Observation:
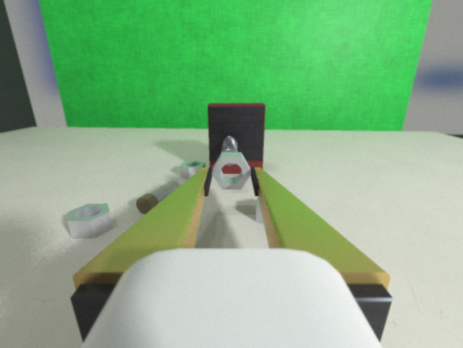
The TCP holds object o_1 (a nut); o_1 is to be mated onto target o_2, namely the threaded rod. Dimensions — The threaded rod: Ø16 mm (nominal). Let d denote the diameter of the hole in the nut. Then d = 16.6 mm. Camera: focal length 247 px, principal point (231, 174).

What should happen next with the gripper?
Move the nut 0.002 m to the left and 0.001 m nearer to the camera. Then slide it straight on.

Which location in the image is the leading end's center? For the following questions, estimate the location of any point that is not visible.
(231, 167)

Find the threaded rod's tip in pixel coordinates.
(229, 157)

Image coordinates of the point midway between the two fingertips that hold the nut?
(231, 171)

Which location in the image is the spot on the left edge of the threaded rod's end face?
(221, 157)

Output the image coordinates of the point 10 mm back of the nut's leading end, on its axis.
(231, 172)

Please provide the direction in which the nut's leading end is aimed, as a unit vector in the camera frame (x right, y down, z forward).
[0.00, -0.34, 0.94]

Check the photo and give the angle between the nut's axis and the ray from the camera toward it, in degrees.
18 degrees

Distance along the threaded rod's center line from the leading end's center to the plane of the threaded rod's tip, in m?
Hard to tell from this far: about 0.018 to 0.041 m. A closer look would help.

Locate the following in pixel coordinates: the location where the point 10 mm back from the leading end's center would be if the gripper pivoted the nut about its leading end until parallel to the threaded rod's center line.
(231, 172)

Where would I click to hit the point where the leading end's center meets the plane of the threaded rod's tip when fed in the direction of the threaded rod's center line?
(231, 158)
